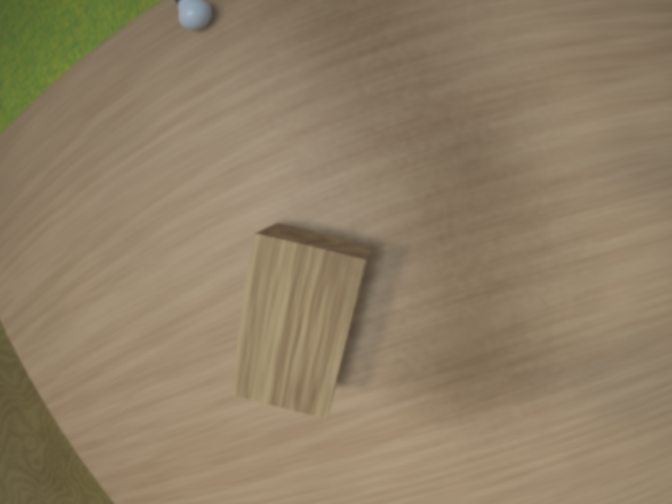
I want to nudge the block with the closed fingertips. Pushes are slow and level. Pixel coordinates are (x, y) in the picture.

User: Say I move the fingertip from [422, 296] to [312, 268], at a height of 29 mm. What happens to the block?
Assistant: It slides, and turns counterclockwise by about 30° (seen from above).
